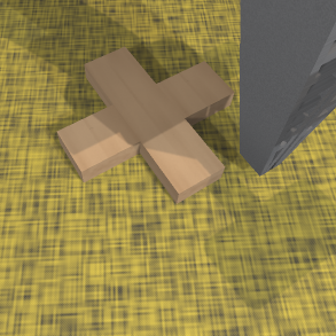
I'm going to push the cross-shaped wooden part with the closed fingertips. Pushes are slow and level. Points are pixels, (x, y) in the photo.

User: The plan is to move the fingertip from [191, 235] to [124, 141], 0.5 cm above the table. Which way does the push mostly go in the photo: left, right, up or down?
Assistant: up

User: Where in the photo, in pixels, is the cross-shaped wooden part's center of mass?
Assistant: [148, 117]

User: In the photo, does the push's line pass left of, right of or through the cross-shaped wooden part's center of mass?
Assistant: Left of it

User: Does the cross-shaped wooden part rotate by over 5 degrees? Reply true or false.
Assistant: true
